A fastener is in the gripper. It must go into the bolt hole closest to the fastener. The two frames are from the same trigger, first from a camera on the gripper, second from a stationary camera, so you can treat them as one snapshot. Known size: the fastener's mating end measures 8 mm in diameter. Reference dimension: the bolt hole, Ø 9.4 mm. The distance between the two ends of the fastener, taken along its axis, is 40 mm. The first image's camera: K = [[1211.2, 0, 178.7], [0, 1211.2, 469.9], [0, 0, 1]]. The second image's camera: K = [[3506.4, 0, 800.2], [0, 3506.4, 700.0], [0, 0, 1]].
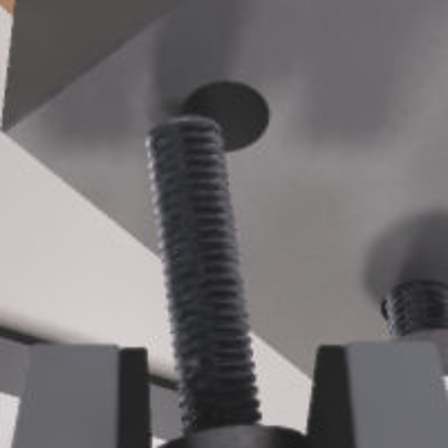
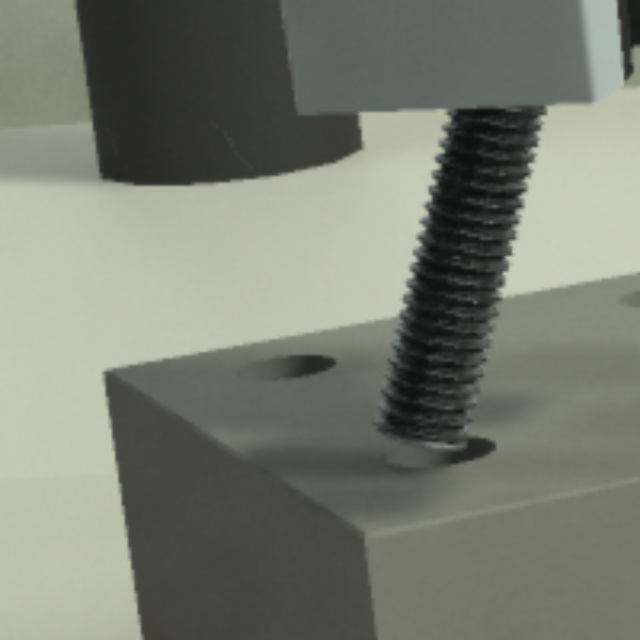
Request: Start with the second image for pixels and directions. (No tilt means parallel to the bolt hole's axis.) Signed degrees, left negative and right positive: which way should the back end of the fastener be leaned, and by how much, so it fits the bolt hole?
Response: -19°
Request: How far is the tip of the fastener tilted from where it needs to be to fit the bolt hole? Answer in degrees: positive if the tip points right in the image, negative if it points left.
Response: -19°
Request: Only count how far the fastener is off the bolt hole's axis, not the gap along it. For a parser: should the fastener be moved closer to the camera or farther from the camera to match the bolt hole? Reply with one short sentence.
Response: It should be moved farther from the camera.
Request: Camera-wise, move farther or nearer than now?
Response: Farther
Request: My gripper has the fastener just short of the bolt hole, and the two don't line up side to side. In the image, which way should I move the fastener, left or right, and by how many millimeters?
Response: Right, 1.5 mm
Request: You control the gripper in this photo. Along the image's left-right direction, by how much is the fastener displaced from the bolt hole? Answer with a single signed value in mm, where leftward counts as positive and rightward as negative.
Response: +1.5 mm
